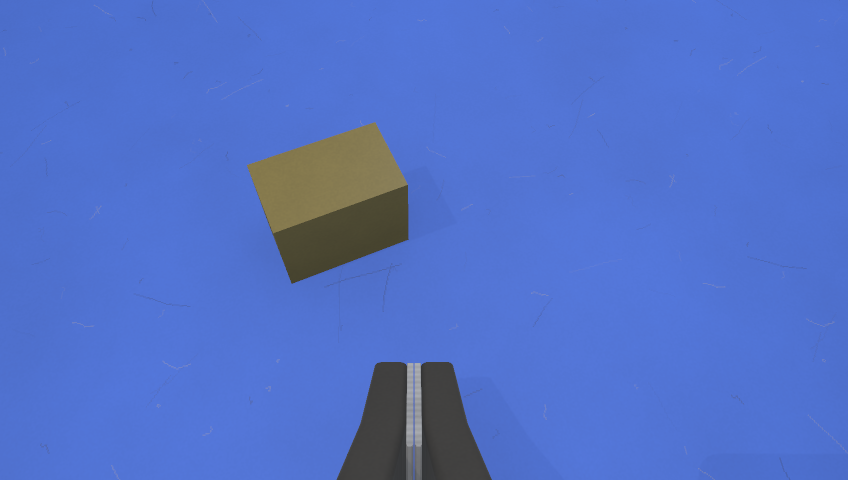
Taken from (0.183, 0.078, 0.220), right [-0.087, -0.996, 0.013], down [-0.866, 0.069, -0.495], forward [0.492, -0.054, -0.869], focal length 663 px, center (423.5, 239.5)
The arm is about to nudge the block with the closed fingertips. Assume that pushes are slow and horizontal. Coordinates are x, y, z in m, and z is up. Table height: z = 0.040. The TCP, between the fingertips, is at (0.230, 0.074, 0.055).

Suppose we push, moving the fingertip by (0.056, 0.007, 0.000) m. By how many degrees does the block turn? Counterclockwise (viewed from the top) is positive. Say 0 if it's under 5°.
24
